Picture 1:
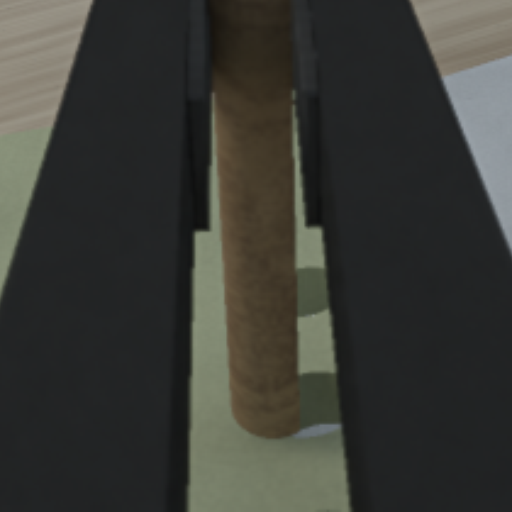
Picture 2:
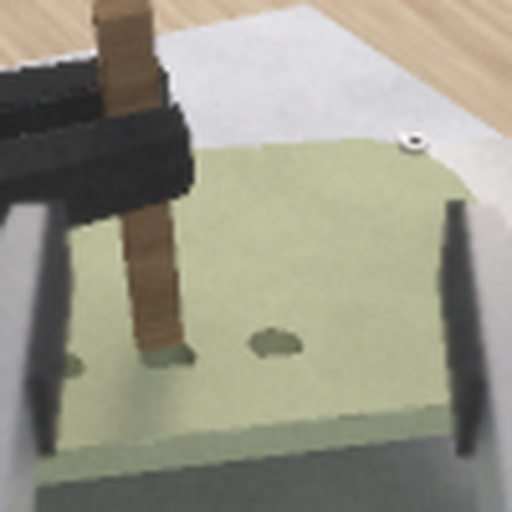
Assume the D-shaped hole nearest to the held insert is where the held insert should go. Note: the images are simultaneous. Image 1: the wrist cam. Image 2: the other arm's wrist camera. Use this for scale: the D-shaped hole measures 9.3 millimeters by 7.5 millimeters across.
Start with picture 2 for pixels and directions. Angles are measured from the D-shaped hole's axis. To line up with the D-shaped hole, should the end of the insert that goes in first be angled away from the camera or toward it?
toward
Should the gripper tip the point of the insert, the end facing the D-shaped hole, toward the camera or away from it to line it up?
Toward the camera
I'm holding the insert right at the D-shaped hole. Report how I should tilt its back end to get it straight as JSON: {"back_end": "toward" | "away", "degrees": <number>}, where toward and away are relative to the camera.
{"back_end": "away", "degrees": 12}
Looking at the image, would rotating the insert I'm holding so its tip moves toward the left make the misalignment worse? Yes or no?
No
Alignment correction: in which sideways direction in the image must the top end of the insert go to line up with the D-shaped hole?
Right
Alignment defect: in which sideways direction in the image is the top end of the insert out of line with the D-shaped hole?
Left
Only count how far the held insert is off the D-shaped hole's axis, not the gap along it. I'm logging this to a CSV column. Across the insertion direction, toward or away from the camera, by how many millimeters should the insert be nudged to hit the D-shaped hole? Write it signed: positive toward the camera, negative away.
3.1
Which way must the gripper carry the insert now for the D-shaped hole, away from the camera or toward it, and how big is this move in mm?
Toward the camera, 3.1 mm.
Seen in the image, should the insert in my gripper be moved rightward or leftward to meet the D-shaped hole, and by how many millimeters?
Rightward, 1.6 mm
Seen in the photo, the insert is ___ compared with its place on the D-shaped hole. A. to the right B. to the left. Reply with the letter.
B
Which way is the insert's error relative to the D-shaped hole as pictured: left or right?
Left
